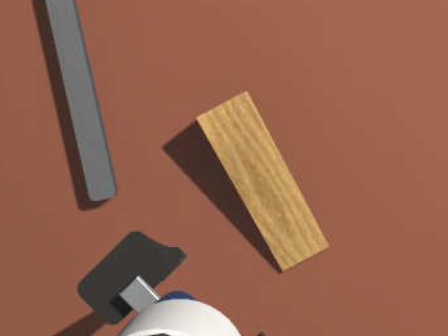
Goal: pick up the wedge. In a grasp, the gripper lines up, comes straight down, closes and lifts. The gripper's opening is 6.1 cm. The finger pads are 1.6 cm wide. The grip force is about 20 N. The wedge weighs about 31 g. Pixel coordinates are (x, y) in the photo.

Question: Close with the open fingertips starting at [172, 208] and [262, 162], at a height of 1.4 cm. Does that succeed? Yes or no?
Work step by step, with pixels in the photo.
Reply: Way in: a finger hits the wedge at [256, 151].
Answer: No
